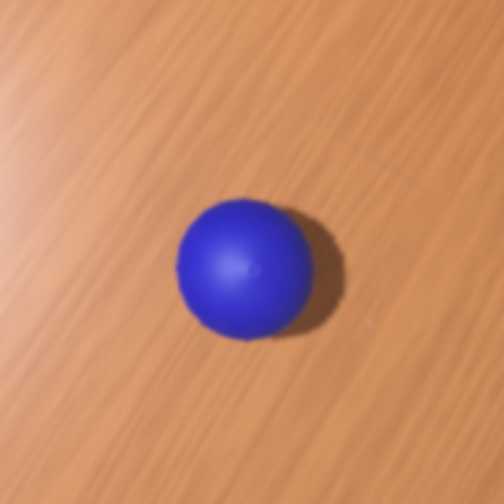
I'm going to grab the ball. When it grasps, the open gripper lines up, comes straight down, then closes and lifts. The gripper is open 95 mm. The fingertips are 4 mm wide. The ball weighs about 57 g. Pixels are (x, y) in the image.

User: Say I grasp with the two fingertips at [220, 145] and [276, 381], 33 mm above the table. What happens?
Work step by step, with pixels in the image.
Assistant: Way in: clear.
The fingers overlap it by 24 mm from their tips.
Width at the pads: 54 mm
Once gripped, the pads press on it about 10° from head-on.
Weight: about 57 g
Center of mass: [244, 268], 2 mm horizontally from the middle of where it's gripped
The pads can hold that.
Answer: It's held firmly, and lifts cleanly.
